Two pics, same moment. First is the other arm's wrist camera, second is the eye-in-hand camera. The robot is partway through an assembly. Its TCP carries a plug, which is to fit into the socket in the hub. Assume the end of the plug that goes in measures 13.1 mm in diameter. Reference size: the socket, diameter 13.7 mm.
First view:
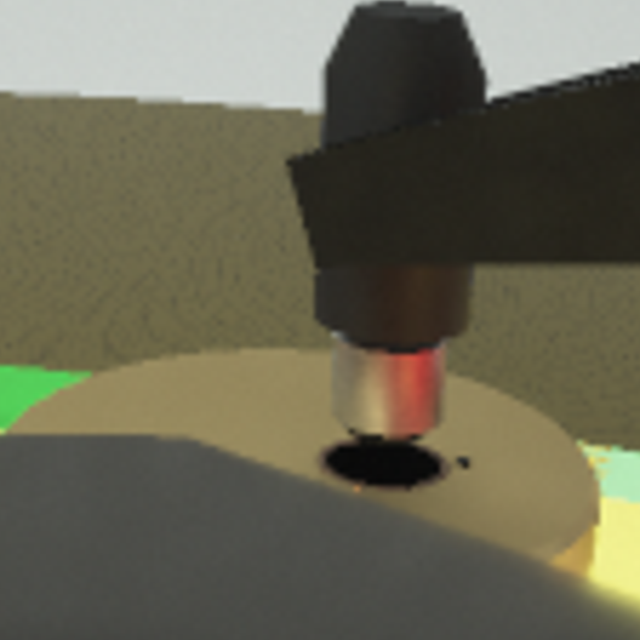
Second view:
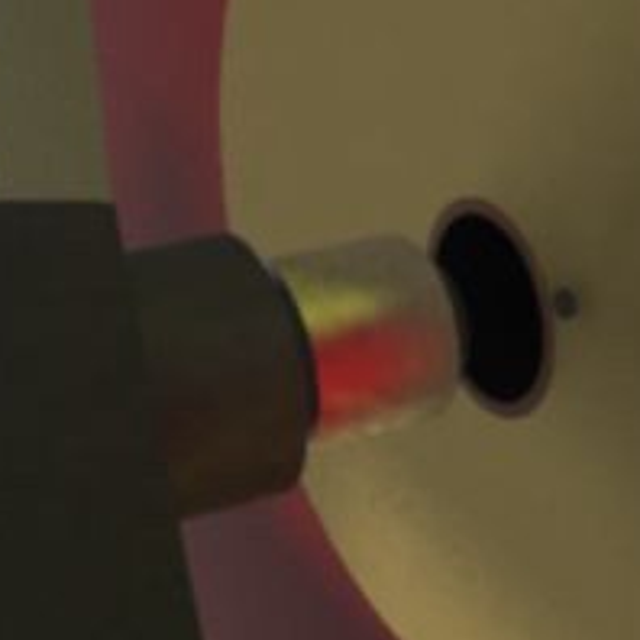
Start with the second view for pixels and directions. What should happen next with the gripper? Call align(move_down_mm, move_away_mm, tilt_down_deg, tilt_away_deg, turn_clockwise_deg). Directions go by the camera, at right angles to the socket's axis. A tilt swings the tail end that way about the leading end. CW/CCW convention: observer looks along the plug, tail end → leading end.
align(0.0, 0.0, 0, 0, 0)
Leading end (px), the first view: (385, 429)
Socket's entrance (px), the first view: (383, 463)
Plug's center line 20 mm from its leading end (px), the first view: (394, 268)
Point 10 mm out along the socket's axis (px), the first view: (388, 384)
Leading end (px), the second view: (432, 320)
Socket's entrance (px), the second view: (486, 308)
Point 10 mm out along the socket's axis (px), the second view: (358, 337)
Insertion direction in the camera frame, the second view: [0.94, -0.19, 0.29]
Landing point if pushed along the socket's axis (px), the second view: (485, 307)
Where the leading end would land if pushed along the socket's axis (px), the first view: (383, 463)
